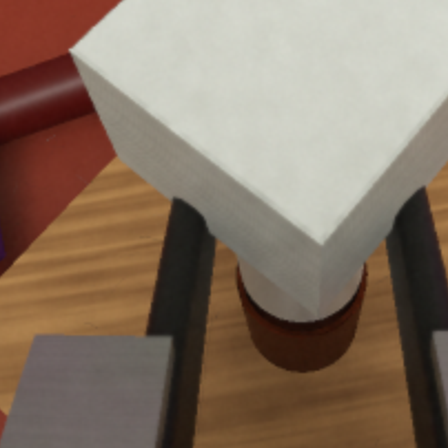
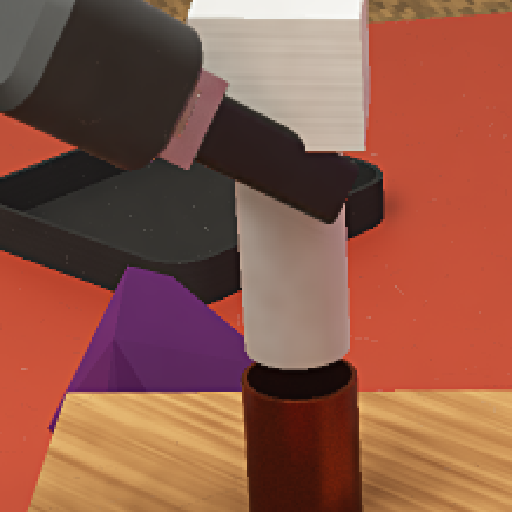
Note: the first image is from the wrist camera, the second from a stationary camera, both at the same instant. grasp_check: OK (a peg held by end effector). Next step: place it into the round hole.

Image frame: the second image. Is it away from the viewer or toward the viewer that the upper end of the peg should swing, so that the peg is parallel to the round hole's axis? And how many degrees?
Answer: 0°
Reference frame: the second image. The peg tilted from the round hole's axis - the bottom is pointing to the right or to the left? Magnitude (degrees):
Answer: 0°
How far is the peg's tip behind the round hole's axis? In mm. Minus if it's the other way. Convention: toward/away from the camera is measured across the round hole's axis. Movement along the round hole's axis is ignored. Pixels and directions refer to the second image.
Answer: 0.0
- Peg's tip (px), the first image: (301, 262)
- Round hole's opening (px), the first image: (301, 273)
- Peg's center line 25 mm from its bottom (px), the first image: (300, 220)
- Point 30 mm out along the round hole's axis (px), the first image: (300, 226)
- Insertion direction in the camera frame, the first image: [0.00, 0.42, 0.91]
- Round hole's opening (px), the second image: (299, 375)
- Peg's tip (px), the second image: (297, 346)
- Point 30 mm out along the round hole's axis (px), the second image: (293, 263)
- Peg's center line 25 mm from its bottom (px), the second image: (293, 251)
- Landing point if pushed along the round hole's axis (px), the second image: (299, 375)
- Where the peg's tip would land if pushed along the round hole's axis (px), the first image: (301, 273)
